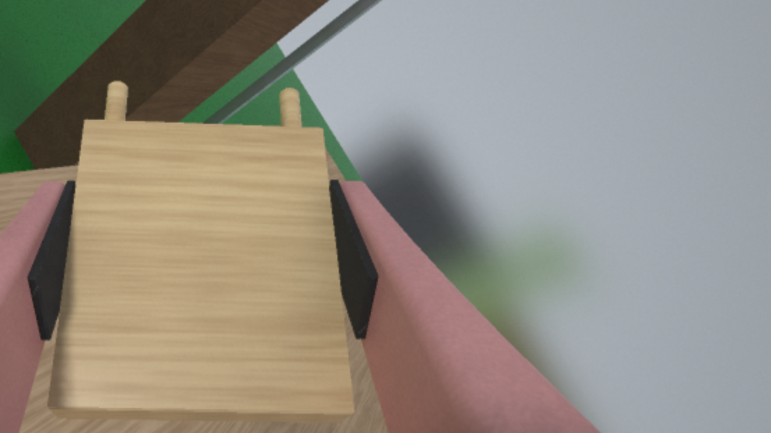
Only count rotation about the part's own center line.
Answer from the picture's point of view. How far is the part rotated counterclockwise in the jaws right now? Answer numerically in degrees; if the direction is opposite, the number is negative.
-3

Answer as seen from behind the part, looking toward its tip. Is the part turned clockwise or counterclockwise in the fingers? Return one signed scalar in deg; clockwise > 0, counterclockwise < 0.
3

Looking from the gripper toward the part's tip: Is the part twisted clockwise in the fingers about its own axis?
Yes

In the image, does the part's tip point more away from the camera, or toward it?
Away
